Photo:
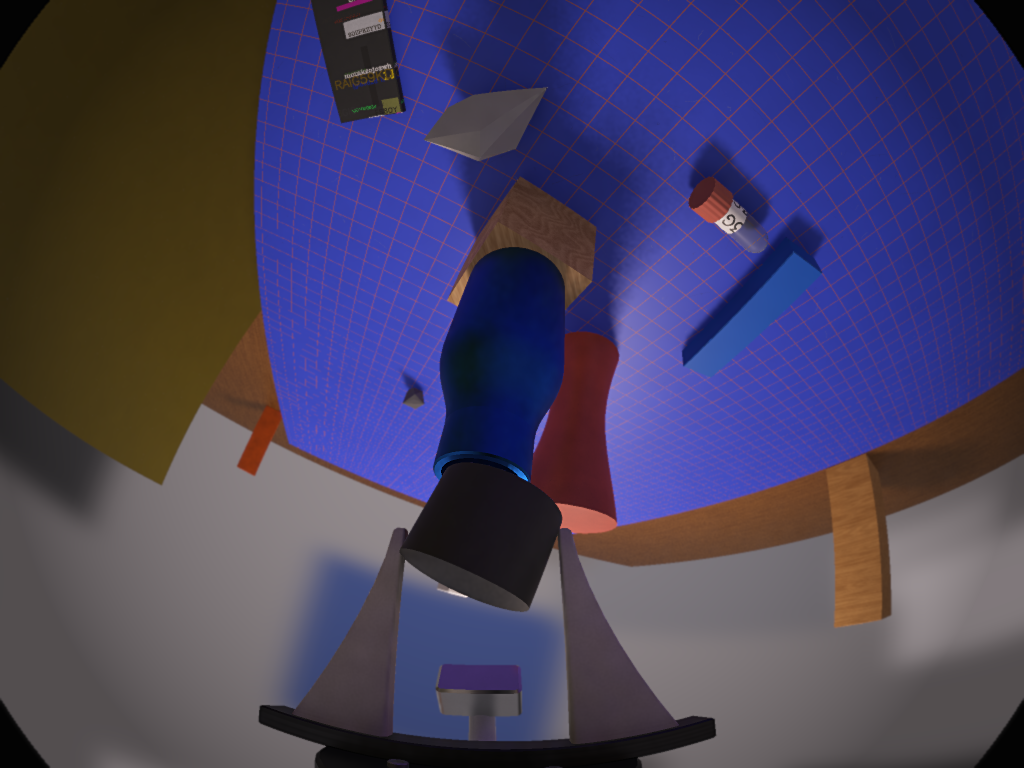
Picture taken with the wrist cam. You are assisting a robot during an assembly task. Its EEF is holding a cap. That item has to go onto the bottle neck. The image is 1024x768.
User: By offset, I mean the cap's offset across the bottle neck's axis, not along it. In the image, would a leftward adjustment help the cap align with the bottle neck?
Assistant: Yes
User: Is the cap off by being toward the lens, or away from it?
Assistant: Toward the lens, 7.4 mm.
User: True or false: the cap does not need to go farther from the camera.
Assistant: False
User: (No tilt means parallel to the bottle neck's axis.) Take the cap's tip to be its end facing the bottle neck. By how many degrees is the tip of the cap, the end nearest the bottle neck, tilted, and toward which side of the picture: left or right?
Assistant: 15° to the right
